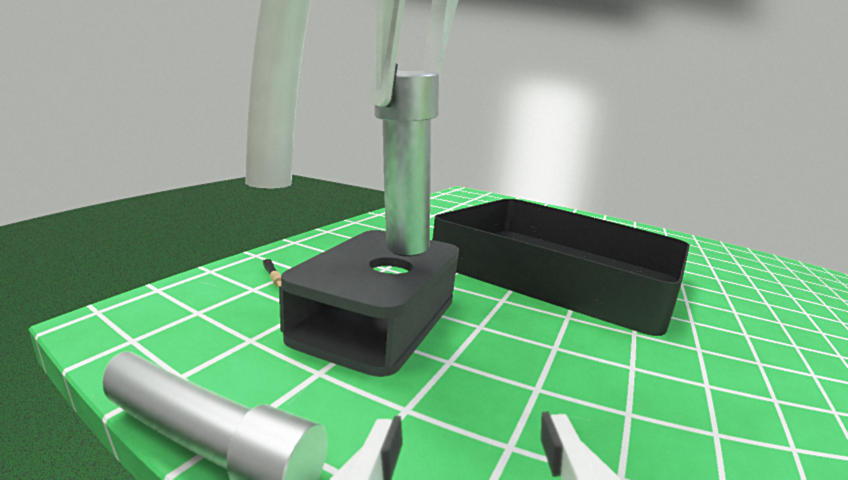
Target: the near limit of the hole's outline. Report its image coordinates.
(390, 273)
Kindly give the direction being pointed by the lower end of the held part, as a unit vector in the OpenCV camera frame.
[0.00, 0.90, 0.43]
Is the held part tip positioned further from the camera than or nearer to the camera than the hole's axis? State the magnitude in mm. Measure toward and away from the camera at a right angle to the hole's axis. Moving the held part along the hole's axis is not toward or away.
Nearer, 5 mm
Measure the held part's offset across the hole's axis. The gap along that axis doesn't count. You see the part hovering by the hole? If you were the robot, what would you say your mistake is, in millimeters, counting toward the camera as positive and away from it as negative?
+5 mm
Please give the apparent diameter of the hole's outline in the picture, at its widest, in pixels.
45 px
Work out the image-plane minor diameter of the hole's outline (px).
16 px
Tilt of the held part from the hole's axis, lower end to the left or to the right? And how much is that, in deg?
Right, 6 degrees
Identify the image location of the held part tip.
(408, 247)
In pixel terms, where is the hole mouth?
(391, 265)
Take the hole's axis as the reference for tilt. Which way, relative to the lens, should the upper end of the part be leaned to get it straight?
Away from the lens
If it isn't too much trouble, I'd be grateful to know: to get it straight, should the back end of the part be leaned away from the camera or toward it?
Away
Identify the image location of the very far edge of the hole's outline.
(392, 257)
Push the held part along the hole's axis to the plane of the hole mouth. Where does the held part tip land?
(406, 269)
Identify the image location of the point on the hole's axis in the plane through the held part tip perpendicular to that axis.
(392, 244)
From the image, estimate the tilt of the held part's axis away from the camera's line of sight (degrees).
63 degrees
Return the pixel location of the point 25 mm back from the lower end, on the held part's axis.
(407, 209)
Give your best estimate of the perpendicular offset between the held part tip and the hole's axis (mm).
11 mm
